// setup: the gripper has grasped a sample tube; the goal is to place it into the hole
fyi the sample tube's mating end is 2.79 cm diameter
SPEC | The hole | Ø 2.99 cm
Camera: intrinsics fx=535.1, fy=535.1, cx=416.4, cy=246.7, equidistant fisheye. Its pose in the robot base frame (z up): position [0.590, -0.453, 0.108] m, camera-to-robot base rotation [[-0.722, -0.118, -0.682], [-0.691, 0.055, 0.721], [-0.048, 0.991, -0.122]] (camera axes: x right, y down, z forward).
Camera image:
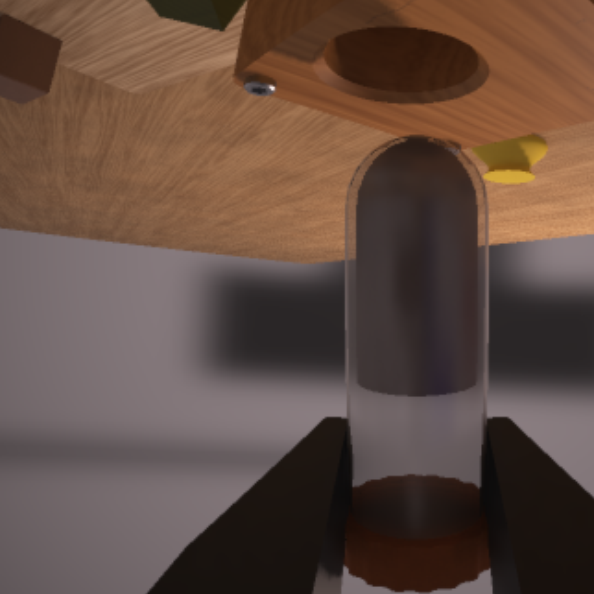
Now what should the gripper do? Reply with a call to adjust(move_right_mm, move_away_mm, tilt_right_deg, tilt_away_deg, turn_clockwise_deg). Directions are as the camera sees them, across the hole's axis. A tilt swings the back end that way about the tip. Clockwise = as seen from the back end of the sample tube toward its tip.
adjust(-3.9, -6.6, -3, -7, 0)
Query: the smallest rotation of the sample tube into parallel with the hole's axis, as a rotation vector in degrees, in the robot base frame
[3, 7, 0]
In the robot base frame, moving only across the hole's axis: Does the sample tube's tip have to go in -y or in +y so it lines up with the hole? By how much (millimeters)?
2 mm -y
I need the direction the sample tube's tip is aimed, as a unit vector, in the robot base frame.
[0.12, -0.05, -0.99]
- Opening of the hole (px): [400, 70]
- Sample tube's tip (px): [416, 137]
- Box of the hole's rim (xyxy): [322, 32, 478, 100]
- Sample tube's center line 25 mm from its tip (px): [416, 265]
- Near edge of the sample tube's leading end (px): [417, 134]
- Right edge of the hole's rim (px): [477, 76]
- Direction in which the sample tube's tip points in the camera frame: [0.00, -1.00, 0.00]
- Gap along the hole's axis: 11 mm
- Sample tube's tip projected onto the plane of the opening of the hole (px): [419, 85]
